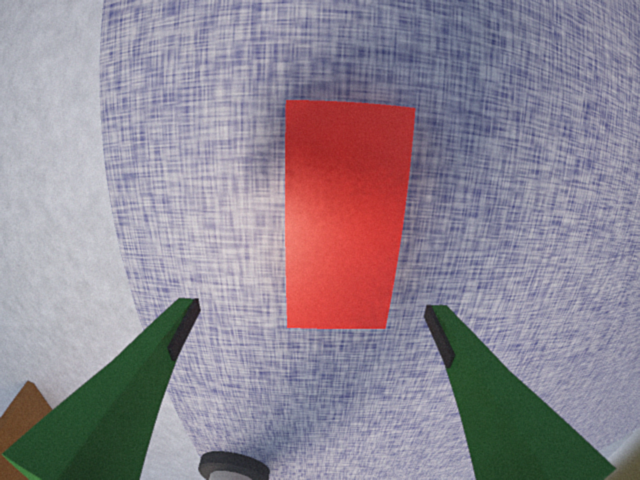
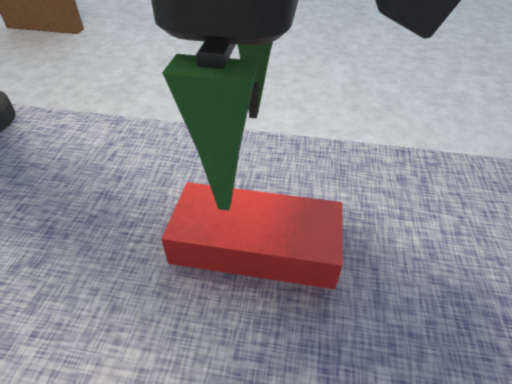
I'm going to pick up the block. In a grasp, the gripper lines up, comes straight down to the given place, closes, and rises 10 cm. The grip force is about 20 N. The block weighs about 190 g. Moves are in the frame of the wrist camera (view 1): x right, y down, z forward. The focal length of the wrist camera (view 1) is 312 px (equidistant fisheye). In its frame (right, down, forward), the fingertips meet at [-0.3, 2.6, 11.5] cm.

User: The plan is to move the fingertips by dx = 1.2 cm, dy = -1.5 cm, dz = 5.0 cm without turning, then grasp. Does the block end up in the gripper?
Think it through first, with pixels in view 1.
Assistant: Open fingertips: [254, 258] and [416, 262]
Their height above the table: 2.5 cm
Way in: clear.
The fingers overlap it by 0.5 cm from their tips.
Width at the pads: 5.7 cm
Once gripped, the pads press on it head-on.
Weight: about 190 g
Center of mass: [342, 220], 1.9 cm horizontally from the middle of where it's gripped
The pads can hold that.
Answer: Yes.
